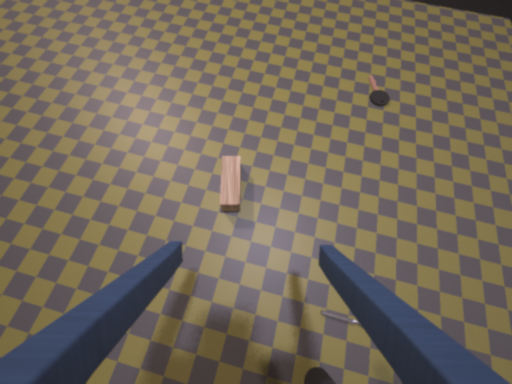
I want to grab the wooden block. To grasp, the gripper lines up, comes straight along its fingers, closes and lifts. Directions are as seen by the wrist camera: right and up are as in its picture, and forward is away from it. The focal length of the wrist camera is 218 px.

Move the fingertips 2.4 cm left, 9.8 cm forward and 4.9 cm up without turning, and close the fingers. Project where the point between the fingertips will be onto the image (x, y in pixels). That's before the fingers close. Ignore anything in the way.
(230, 182)

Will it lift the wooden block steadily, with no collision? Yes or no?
Yes
